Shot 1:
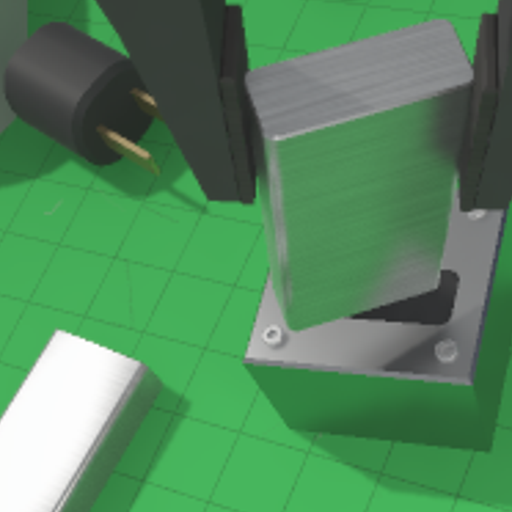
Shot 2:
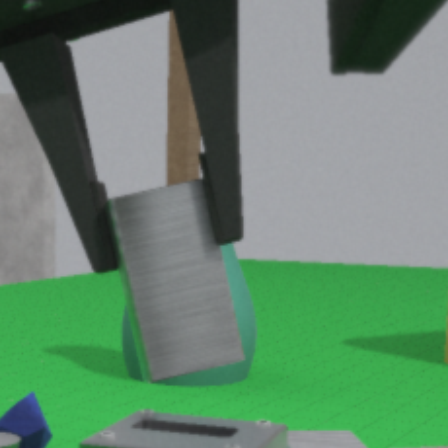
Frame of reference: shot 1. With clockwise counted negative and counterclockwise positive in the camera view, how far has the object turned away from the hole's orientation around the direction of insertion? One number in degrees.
+32°
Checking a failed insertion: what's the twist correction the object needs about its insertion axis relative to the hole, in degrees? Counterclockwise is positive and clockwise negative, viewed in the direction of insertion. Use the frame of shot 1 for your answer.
-32°
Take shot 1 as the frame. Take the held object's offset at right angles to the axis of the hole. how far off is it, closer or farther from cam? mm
closer, 6.5 mm
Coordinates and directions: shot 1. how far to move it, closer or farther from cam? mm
farther, 6.5 mm
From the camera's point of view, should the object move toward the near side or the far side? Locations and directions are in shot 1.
Toward the far side.
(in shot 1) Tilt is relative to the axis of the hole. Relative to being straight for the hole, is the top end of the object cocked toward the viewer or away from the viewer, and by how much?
Toward the viewer, 8°
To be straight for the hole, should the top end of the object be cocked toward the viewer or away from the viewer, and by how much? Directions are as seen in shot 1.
Away from the viewer, 8°
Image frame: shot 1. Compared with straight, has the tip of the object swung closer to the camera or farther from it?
farther
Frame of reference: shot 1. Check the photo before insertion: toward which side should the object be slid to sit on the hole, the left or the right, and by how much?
The right, 3.6 mm
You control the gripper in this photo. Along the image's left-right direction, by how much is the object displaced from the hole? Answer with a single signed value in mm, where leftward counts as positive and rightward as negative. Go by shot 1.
+3.6 mm
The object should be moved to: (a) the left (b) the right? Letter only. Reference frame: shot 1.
b
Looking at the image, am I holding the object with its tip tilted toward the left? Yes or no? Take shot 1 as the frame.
Yes
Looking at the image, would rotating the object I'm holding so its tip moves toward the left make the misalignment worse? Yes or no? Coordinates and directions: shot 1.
Yes
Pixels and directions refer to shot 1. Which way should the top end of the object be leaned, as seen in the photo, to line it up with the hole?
Left
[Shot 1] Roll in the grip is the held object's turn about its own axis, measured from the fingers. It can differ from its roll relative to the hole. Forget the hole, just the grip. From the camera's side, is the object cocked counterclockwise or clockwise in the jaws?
counterclockwise
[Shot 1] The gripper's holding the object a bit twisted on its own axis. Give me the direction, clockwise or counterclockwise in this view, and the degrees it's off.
Counterclockwise, 21°
